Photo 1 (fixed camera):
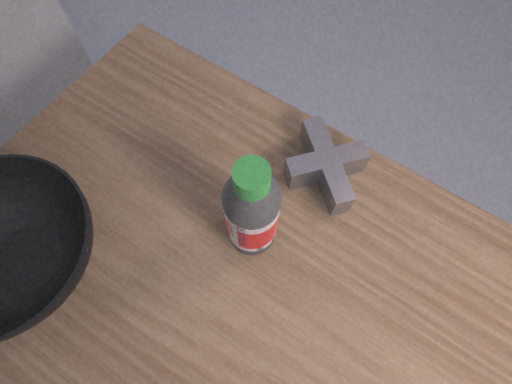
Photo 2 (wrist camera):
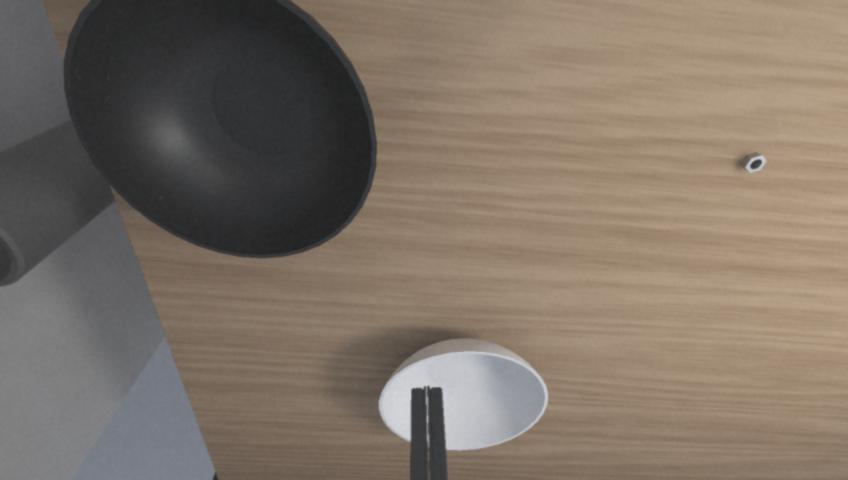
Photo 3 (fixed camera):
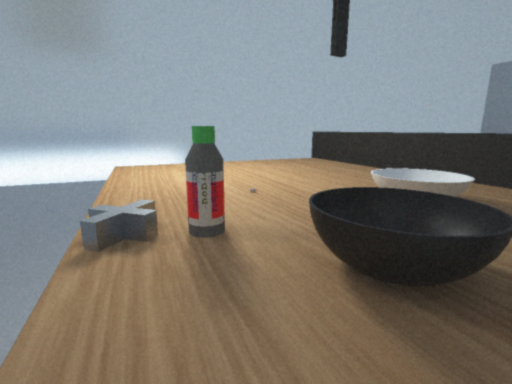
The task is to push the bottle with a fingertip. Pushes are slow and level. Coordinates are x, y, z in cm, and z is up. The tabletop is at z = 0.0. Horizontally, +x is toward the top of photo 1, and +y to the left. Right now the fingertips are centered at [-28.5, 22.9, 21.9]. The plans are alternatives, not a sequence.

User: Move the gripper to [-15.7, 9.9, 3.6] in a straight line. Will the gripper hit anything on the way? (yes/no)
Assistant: yes

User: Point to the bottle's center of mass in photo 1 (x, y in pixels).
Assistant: [251, 212]

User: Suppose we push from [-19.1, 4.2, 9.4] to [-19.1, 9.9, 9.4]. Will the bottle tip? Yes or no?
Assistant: Yes
